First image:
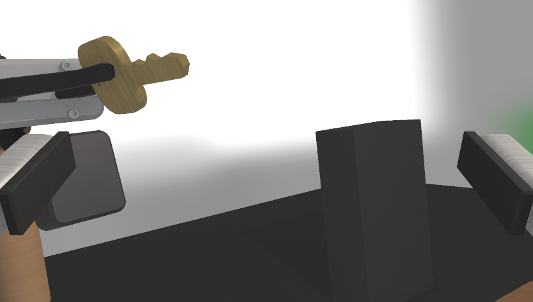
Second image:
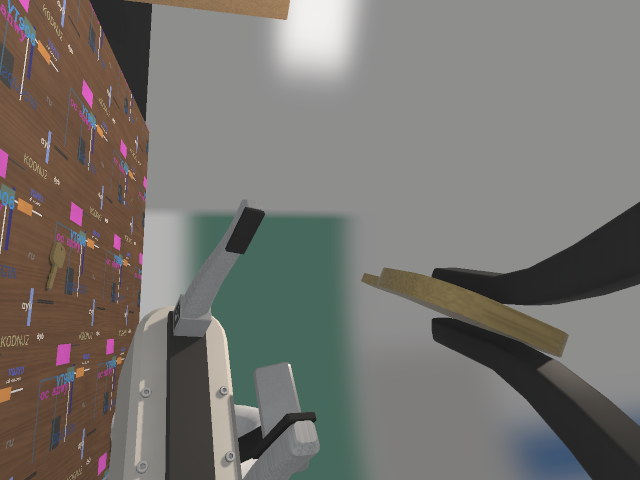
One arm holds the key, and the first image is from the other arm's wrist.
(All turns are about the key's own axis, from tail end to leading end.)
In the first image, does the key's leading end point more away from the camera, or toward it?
toward
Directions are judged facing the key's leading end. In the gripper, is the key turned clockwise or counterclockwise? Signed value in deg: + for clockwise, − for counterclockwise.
-23
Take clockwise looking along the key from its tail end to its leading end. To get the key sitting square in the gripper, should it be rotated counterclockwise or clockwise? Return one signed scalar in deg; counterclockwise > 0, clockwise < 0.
+23
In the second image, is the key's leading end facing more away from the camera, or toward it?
away
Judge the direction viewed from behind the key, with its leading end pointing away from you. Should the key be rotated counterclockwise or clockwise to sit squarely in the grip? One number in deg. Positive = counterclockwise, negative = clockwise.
+23
